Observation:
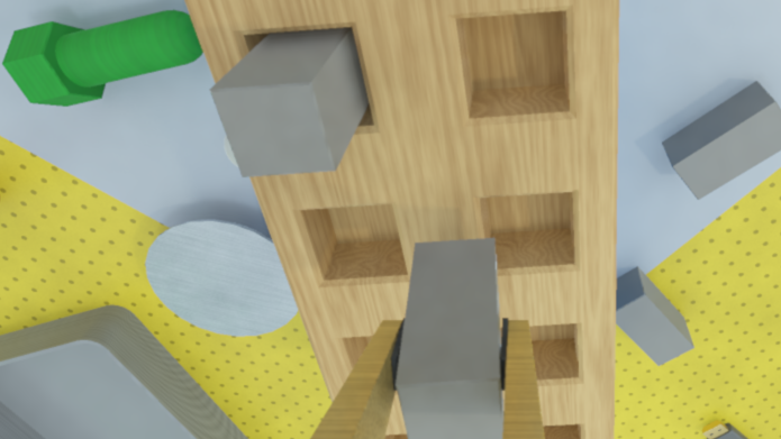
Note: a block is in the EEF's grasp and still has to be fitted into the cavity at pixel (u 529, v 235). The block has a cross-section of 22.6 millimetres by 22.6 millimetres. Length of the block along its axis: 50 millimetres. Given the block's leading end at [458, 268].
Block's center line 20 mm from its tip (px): [456, 319]
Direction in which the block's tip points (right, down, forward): [-0.06, -0.55, 0.83]
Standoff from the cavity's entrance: 13 mm
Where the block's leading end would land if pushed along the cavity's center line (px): [461, 241]
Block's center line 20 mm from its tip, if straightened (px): [452, 317]

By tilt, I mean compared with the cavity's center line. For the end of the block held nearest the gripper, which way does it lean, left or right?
right

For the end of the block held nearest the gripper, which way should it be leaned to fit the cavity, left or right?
left

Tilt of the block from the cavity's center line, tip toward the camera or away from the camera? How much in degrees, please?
Toward, 1 degree

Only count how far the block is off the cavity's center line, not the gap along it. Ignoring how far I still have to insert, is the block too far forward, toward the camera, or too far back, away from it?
It's too far back.

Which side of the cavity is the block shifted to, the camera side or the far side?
The far side, 3 mm.

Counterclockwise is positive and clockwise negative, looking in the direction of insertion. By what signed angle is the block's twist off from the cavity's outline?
-2°

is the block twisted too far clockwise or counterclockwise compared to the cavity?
clockwise

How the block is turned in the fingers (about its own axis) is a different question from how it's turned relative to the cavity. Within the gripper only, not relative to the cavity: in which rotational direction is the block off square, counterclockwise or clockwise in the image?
Counterclockwise

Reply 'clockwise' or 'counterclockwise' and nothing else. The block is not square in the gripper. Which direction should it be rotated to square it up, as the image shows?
clockwise

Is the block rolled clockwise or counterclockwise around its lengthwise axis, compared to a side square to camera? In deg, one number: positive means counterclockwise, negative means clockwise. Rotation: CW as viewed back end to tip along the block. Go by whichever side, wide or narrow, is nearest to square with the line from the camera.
7
